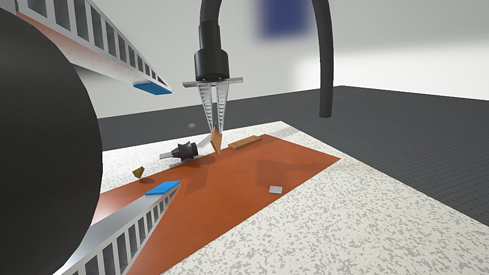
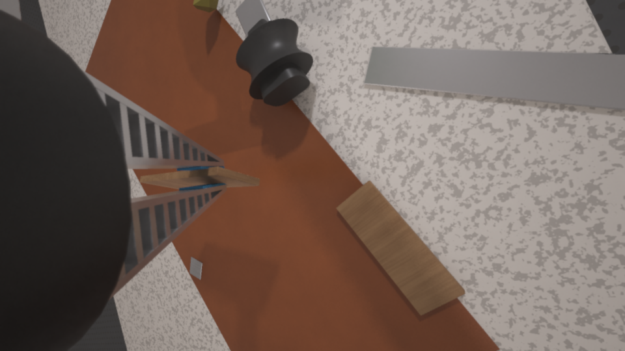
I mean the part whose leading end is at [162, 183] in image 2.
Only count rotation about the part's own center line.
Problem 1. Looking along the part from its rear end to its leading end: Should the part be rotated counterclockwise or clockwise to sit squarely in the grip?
Counterclockwise
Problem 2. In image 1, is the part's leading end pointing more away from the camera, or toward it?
Toward
